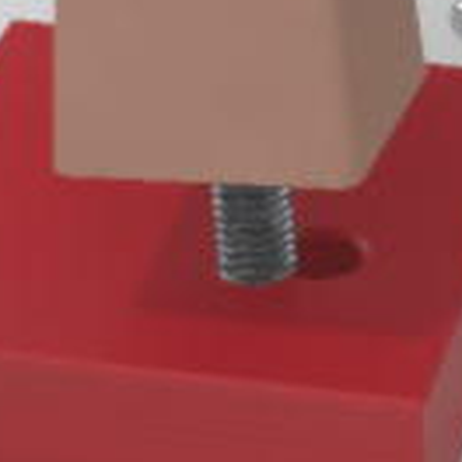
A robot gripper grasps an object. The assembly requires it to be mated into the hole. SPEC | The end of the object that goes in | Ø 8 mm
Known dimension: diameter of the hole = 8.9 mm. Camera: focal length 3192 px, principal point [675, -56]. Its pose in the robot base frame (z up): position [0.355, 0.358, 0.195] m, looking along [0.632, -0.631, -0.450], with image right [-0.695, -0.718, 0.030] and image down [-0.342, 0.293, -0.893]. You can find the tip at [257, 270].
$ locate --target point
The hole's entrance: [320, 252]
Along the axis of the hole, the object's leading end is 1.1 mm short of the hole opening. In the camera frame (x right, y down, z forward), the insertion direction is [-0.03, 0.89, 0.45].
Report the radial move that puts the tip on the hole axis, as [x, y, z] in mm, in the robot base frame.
[-0.2, -7.9, 0.0]
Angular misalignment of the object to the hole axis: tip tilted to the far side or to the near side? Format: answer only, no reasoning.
Near side
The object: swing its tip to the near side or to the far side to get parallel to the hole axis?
Far side
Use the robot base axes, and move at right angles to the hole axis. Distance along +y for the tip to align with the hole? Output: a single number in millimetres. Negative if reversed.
-7.9
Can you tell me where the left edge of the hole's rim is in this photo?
[277, 254]
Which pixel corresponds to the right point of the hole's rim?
[364, 250]
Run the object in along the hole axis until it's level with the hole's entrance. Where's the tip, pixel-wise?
[258, 279]
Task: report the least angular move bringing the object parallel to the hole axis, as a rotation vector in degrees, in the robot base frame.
[-2, -7, 0]
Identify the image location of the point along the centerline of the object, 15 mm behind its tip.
[247, 134]
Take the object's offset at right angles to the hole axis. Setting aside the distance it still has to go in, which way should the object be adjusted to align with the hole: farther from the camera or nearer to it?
Farther
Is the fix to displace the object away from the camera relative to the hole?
Yes
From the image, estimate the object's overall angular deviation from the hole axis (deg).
7
